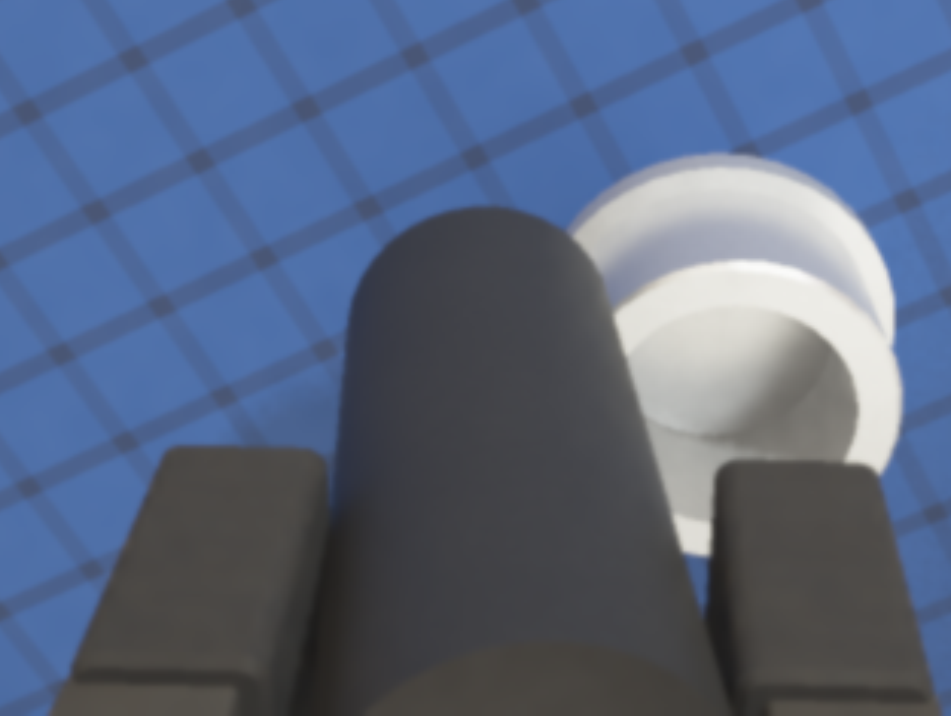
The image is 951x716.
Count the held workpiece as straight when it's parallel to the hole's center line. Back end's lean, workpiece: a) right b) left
a
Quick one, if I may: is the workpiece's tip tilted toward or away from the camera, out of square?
Away
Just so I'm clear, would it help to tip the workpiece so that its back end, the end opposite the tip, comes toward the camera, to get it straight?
No
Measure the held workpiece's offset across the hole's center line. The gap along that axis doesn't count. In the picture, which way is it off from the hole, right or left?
left
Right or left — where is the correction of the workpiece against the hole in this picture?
Right
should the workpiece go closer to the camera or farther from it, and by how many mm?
farther from the camera, 10.9 mm
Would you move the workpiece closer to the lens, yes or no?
No
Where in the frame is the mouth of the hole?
(731, 417)
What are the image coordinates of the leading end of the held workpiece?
(480, 329)
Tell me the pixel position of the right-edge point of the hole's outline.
(859, 412)
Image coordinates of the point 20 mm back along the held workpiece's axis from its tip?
(495, 476)
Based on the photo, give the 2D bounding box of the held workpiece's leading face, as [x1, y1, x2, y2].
[346, 206, 611, 447]
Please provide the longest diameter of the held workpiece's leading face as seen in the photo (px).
266
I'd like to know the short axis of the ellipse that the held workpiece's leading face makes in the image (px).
238
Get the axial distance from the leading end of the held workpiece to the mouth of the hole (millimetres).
2.8
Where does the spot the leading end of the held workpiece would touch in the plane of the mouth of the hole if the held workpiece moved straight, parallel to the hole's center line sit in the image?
(482, 310)
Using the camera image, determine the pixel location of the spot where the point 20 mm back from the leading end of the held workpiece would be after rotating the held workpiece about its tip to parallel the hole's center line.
(461, 498)
